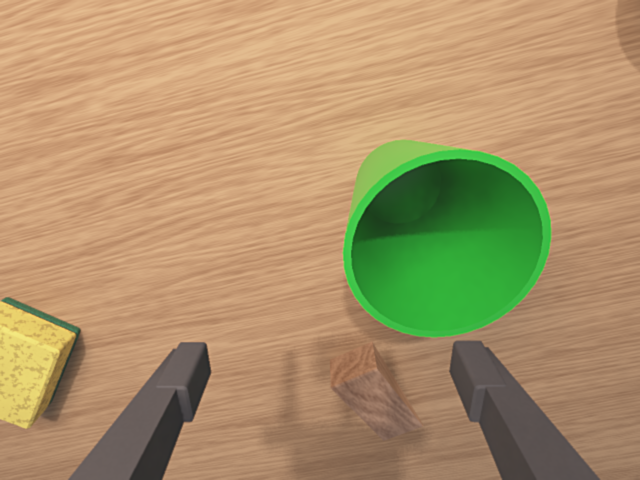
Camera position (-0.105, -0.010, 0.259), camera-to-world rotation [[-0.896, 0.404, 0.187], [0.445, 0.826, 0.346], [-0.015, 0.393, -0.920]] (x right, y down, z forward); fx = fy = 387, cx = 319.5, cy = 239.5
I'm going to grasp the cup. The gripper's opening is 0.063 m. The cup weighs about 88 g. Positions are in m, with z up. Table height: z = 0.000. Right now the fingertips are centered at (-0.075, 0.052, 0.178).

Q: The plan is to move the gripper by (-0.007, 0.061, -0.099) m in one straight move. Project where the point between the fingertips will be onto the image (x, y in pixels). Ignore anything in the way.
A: (388, 311)

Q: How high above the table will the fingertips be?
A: 0.079 m

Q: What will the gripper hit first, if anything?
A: The cup

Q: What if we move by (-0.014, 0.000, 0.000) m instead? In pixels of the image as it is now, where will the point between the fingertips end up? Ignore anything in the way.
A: (377, 338)

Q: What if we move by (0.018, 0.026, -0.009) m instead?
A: (314, 414)

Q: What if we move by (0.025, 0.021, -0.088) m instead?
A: (302, 286)

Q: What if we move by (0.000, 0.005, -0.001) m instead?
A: (337, 368)

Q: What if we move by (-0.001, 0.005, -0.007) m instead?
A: (340, 351)

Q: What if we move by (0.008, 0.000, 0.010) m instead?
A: (301, 396)

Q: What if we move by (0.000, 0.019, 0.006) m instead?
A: (361, 424)
